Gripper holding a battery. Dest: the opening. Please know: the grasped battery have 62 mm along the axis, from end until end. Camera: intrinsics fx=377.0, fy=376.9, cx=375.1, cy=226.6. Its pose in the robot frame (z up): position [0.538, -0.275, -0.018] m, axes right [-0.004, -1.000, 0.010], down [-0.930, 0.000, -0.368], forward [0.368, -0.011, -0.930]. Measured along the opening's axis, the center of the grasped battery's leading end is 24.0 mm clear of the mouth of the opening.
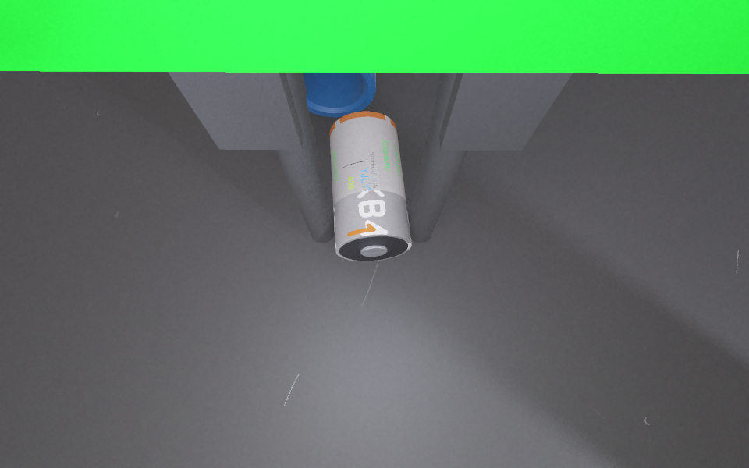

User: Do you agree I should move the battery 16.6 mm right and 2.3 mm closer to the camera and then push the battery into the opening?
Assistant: No. That move goes the wrong way. Swing the battery's rear end 5° left, pivoting on its leading end. Shift the battery 16.6 mm left and 2.3 mm closer to the camera. Then guide it straight in.

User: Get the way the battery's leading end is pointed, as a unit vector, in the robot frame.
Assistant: [1.00, 0.08, -0.03]

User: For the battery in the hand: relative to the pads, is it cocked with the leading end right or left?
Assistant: Left

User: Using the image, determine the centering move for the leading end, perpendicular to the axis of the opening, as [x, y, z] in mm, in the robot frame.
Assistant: [0.0, 16.4, 3.6]

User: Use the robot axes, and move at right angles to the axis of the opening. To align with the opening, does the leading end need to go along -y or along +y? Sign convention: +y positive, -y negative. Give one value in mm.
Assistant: +16.4
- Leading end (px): [363, 133]
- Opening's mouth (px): [331, 89]
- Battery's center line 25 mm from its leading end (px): [367, 177]
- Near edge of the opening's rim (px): [330, 63]
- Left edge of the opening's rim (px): [297, 87]
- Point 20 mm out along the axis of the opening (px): [329, 121]
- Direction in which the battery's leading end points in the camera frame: [-0.09, -0.92, 0.39]
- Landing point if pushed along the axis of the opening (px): [363, 94]
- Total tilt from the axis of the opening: 5°
